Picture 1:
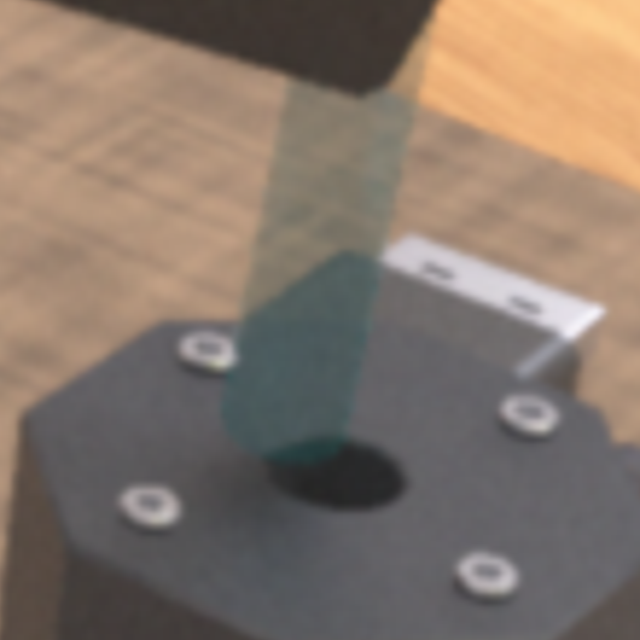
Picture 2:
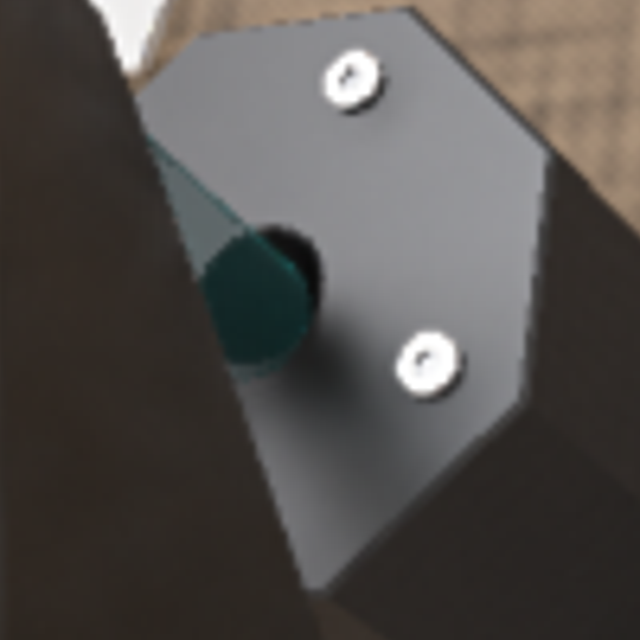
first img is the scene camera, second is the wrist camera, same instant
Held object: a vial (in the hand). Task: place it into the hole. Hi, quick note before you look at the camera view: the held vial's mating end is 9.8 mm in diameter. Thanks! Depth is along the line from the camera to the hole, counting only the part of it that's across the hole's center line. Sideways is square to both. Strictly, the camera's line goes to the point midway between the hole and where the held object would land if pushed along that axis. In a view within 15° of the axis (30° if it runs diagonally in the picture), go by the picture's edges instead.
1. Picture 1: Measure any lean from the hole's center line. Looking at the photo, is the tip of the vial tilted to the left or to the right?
To the left.
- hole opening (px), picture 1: (336, 472)
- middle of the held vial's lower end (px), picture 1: (280, 432)
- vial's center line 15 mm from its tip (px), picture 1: (315, 265)
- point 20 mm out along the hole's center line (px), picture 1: (367, 247)
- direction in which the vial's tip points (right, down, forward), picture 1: [-0.13, 0.90, 0.41]
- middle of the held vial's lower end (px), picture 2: (258, 324)
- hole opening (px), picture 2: (257, 294)
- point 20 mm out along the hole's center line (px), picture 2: (117, 179)
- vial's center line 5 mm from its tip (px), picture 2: (223, 293)
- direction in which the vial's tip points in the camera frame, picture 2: [0.57, 0.54, 0.62]
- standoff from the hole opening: 3.0 mm
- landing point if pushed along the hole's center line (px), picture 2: (278, 340)
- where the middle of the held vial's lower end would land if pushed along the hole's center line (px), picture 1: (276, 465)
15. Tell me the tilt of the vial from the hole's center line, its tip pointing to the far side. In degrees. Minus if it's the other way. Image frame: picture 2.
-3
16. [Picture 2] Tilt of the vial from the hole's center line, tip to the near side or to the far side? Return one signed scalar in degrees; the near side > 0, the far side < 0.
+3
